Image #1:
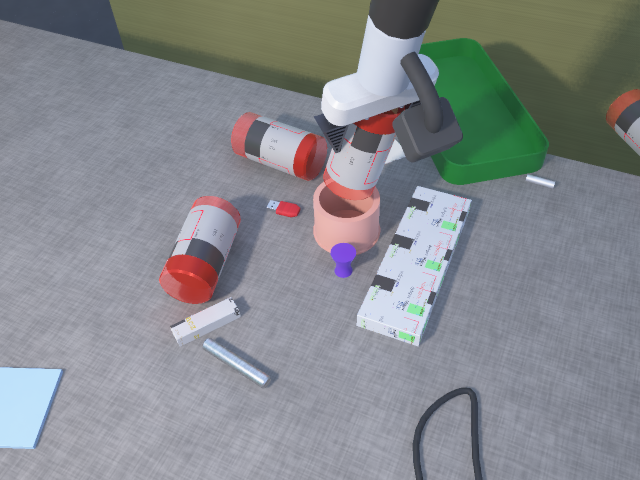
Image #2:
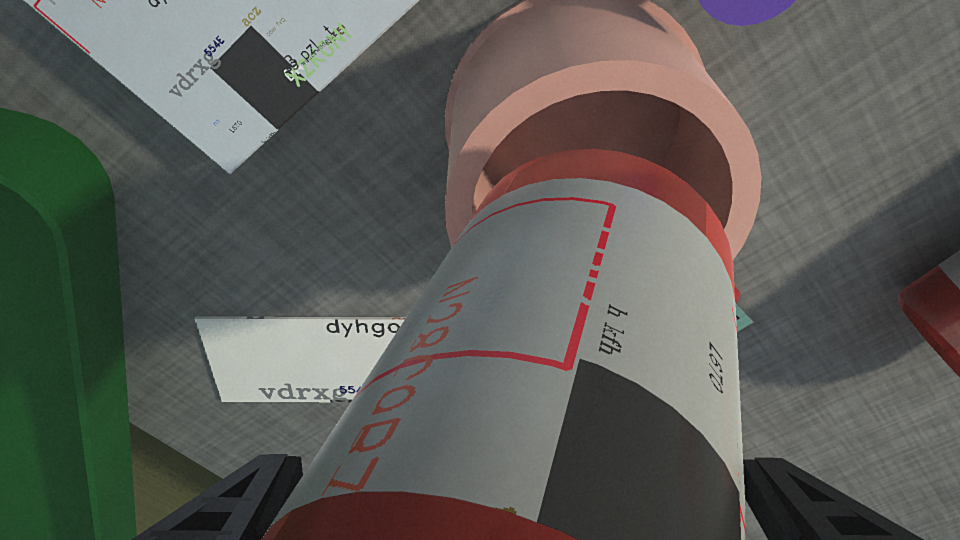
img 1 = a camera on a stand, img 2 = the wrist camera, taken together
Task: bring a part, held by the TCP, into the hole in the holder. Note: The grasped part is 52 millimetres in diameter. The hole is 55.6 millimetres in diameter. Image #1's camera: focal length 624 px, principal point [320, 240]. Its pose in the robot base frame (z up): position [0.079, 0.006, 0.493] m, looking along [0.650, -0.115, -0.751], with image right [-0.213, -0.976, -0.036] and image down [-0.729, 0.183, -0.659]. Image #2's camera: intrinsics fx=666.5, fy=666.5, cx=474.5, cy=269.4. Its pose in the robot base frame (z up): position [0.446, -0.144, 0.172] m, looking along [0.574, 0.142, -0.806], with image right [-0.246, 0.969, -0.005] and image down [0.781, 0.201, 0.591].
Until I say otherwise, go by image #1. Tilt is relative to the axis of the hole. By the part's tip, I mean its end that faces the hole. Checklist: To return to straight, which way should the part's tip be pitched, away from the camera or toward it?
The tip should be pitched 4.6° away from the camera.

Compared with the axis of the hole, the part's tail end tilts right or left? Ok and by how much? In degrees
Right, 16.3°

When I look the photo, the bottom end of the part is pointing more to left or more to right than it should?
left

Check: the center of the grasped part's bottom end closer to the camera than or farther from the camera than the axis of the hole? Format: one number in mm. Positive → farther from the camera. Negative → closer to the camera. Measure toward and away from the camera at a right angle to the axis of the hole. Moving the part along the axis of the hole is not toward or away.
+4.2

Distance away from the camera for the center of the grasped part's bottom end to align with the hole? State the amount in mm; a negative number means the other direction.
-4.2

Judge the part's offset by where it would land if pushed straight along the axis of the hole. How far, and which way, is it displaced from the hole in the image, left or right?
1.5 mm right

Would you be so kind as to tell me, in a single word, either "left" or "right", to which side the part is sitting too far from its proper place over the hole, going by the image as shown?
right
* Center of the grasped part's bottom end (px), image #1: [348, 183]
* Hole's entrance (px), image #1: [346, 198]
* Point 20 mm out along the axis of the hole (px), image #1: [346, 183]
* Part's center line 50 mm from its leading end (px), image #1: [362, 143]
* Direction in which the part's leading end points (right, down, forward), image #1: [-0.25, 0.69, 0.68]
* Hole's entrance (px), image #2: [600, 214]
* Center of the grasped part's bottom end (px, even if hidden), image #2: [593, 268]
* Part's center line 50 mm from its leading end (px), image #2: [541, 452]
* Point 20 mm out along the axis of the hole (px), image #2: [615, 269]
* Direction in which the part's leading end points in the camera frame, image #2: [0.29, -0.51, 0.81]
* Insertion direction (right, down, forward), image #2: [0.00, -0.59, 0.81]
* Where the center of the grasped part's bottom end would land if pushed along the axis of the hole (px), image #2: [583, 226]
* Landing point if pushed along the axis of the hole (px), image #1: [348, 195]

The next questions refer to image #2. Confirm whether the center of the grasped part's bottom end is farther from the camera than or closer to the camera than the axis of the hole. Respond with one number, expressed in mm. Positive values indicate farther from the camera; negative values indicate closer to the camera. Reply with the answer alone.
+1.9

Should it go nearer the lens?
Yes

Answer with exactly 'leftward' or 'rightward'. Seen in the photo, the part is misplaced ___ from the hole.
leftward

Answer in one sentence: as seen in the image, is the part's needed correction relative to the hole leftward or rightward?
Its needed correction is rightward.
